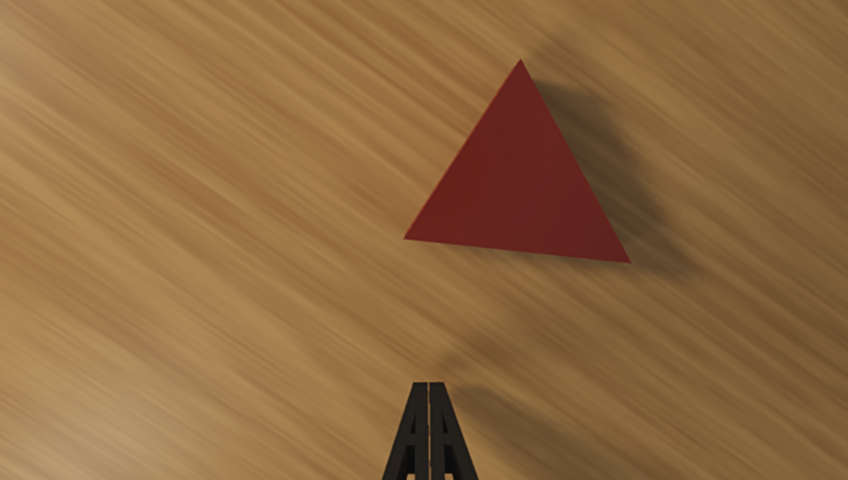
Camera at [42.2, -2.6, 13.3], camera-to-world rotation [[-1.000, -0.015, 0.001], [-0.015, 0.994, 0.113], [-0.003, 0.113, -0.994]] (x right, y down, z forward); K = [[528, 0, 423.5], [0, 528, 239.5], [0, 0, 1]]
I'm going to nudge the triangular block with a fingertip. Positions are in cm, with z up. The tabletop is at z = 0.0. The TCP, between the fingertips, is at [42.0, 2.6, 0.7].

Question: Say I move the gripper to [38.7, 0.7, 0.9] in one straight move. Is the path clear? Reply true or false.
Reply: true
